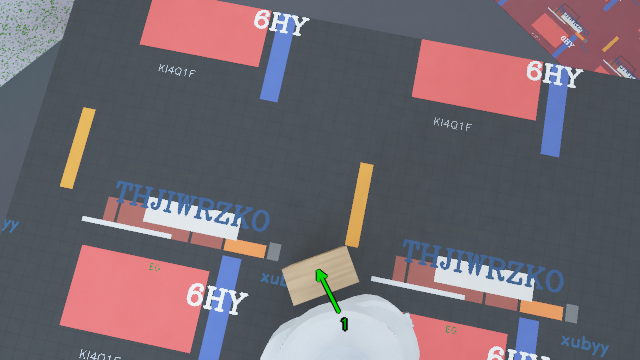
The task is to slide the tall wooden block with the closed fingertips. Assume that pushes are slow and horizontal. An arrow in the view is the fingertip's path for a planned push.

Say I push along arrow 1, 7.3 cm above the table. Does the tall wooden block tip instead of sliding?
Yes.
